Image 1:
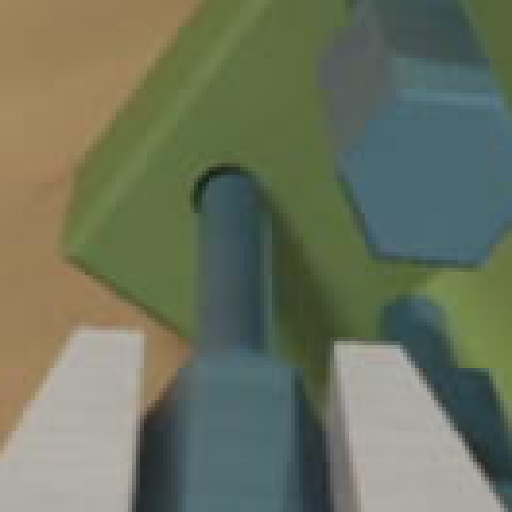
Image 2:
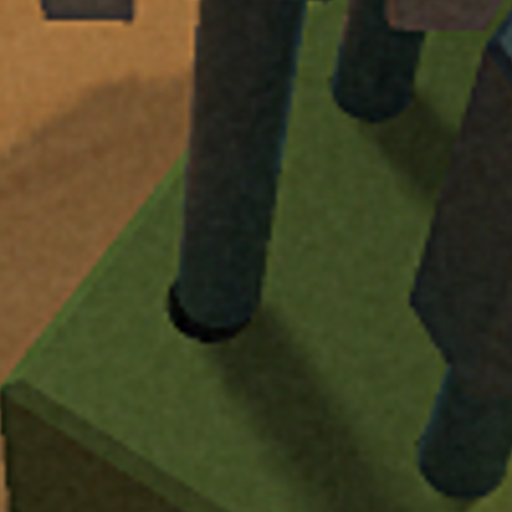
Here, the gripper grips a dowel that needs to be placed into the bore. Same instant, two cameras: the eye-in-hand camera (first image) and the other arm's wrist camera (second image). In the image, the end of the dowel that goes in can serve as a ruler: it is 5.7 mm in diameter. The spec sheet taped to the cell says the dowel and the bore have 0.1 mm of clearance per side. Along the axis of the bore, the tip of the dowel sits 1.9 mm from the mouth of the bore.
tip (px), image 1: x=234, y=204
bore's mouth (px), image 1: x=227, y=198
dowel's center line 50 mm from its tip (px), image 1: x=233, y=488
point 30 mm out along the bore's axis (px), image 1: x=228, y=335
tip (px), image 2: x=219, y=289
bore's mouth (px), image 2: x=209, y=303
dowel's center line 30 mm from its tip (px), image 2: x=247, y=46
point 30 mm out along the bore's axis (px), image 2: x=238, y=56
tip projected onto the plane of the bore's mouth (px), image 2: x=217, y=301
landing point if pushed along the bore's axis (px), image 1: x=233, y=196

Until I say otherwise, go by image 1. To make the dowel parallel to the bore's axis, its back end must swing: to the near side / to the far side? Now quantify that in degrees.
near side, 1 deg

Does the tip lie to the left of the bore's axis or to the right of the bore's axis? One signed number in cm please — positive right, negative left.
0.1

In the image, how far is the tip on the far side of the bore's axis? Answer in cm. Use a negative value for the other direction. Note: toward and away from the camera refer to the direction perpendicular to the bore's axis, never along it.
0.0

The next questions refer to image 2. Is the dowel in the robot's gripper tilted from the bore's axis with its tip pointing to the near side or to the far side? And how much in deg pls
far side, 1 deg
